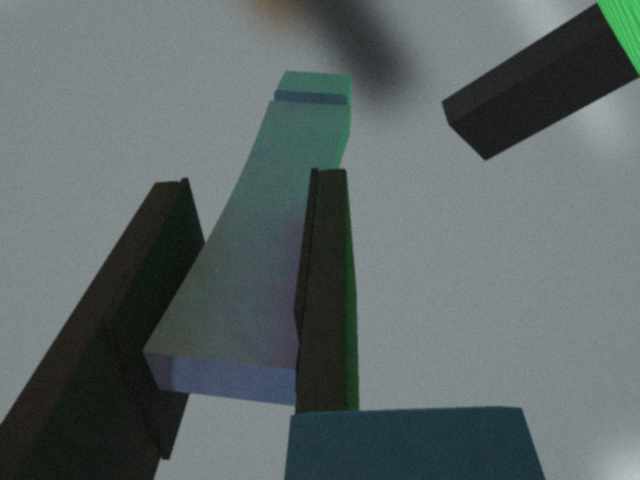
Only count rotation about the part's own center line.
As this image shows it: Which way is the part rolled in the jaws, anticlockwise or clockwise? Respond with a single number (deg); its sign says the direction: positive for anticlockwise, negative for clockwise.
-7.0
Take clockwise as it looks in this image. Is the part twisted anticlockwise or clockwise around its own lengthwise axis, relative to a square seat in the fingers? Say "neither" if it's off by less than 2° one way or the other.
Clockwise
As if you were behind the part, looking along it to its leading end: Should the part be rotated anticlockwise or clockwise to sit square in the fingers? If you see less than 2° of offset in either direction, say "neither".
Anticlockwise
